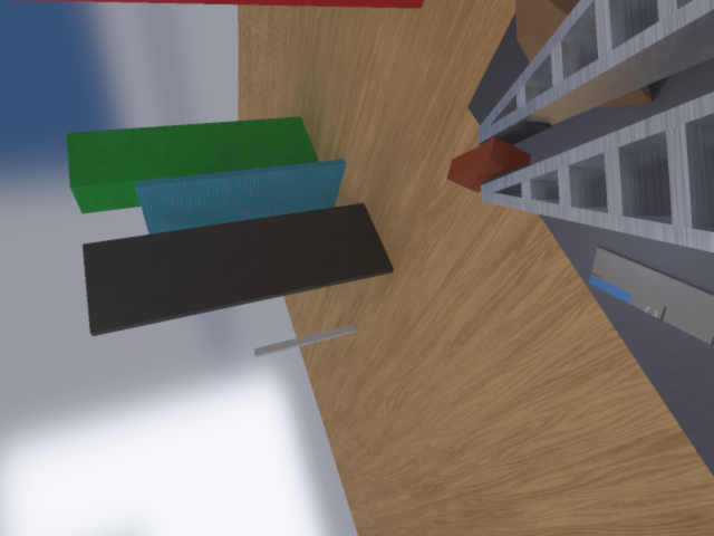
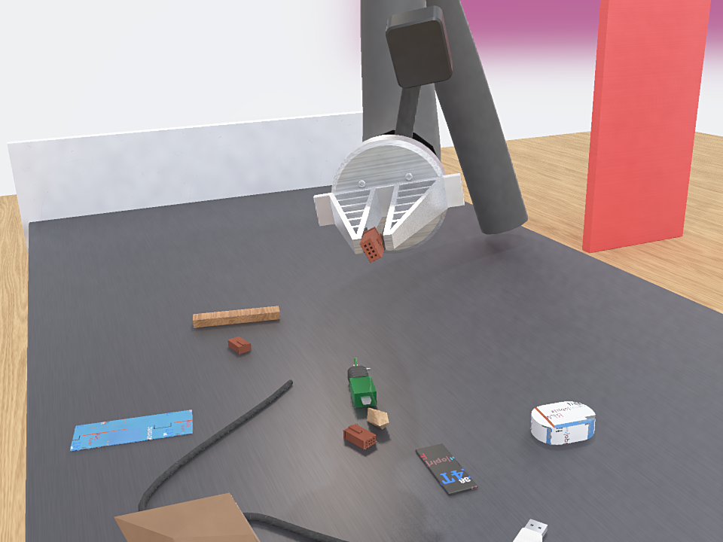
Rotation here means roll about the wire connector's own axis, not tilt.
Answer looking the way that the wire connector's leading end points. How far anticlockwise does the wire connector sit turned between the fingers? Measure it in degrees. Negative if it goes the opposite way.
-19

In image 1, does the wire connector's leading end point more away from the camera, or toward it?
Away
